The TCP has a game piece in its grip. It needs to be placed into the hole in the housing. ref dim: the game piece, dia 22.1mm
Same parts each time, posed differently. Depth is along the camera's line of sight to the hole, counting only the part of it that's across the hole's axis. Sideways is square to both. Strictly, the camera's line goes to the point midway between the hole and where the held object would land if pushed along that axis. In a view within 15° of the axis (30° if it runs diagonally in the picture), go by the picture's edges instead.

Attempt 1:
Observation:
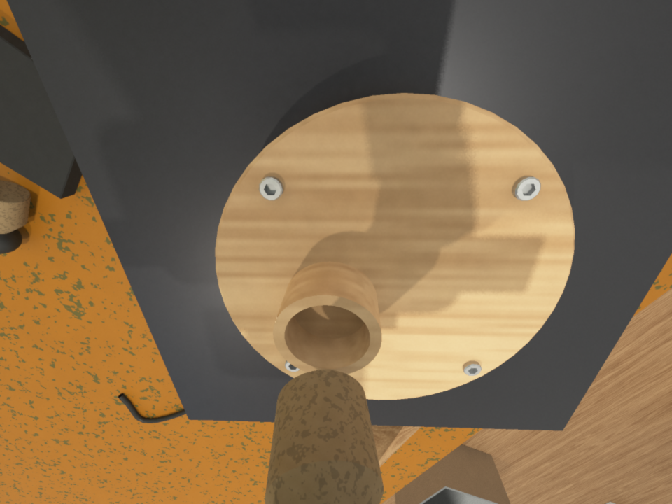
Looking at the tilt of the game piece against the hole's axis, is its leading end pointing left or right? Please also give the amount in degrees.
7 deg left
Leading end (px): (321, 401)
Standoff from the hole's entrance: 0.0104 m

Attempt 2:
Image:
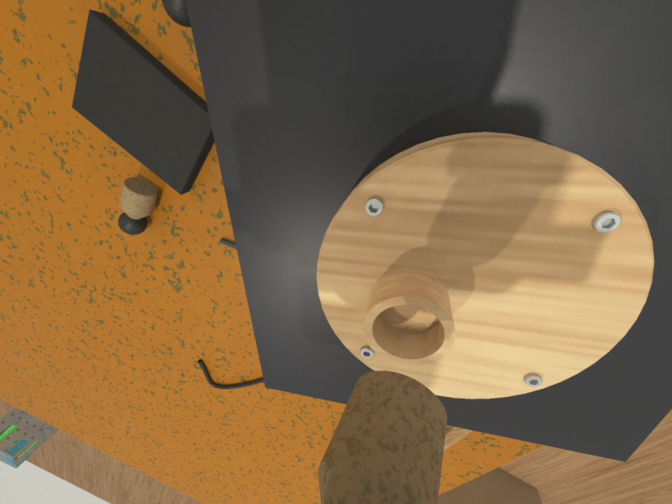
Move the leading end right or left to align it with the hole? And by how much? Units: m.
0.0015 m right
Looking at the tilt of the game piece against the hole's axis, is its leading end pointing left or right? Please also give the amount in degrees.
11 deg right
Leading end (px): (398, 404)
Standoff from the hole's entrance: 0.0266 m

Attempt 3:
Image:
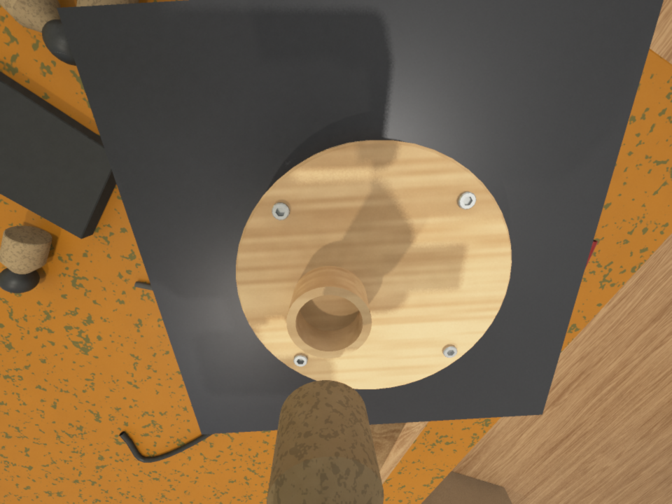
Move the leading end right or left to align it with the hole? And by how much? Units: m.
0.0008 m right
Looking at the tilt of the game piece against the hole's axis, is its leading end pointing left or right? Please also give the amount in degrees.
3 deg left
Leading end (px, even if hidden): (323, 415)
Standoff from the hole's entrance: 0.0282 m

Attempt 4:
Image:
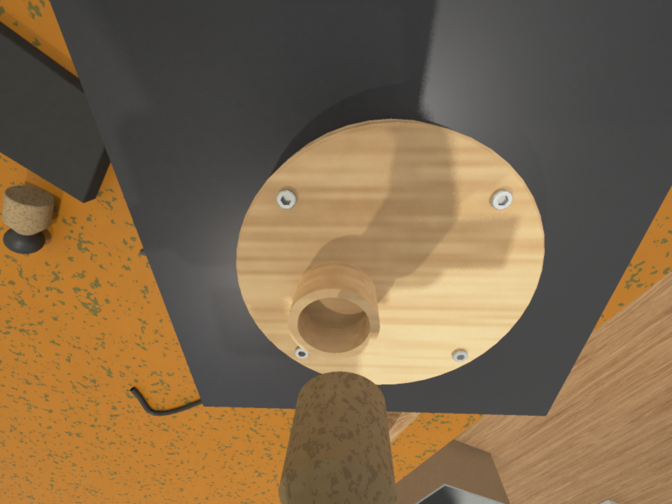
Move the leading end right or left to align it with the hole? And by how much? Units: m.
0.0034 m left
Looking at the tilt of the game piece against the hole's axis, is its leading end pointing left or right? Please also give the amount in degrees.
0 deg
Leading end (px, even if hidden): (341, 403)
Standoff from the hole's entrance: 0.0221 m

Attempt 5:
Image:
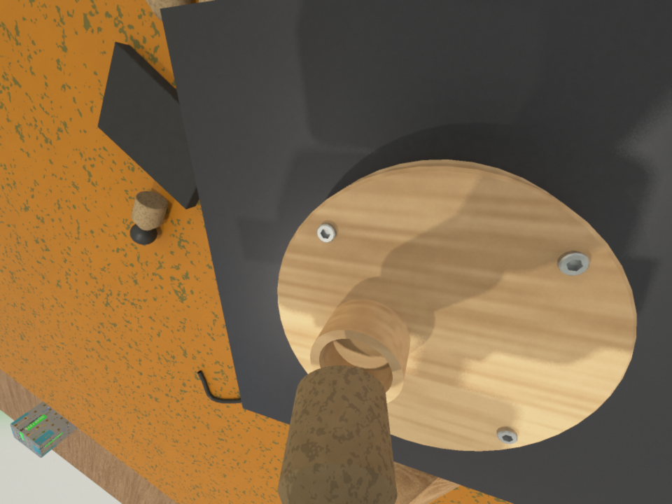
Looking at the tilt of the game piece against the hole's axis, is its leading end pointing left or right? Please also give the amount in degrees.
17 deg left
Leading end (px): (340, 394)
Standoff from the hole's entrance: 0.0136 m

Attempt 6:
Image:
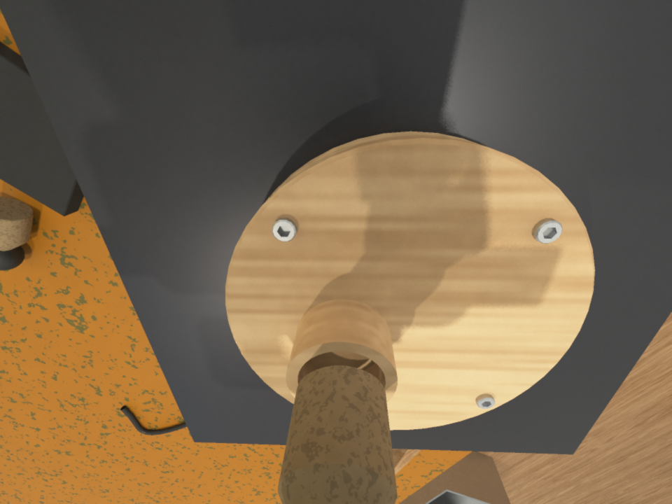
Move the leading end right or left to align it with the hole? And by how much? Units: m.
0.0000 m
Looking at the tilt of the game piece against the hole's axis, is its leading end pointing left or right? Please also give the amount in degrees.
0 deg
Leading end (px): (340, 394)
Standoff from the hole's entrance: 0.0034 m

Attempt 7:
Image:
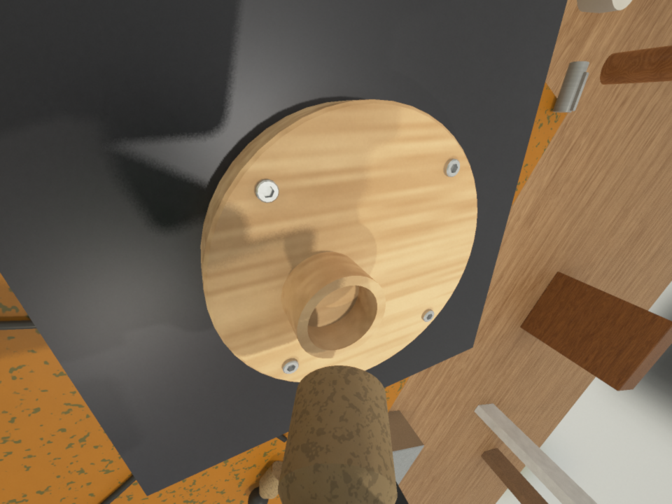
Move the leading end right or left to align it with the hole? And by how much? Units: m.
0.0115 m right
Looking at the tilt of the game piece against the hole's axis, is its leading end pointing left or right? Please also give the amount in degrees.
26 deg right
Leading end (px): (340, 394)
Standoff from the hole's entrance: 0.0165 m

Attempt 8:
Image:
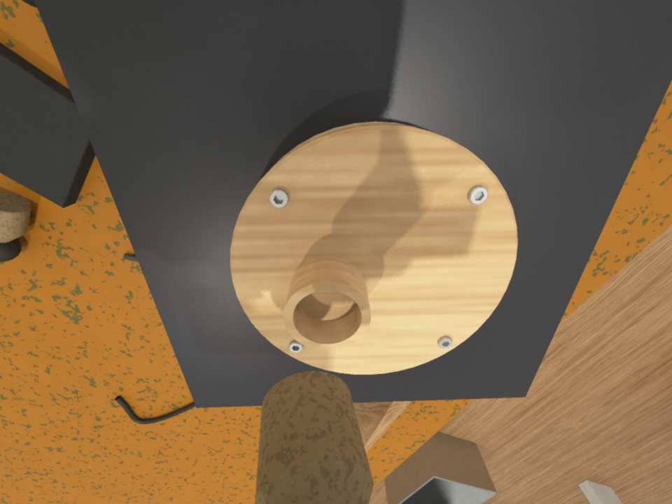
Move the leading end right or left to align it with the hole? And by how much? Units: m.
0.0045 m right
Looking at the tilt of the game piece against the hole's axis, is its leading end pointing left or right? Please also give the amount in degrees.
9 deg left
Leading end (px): (307, 403)
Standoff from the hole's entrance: 0.0275 m
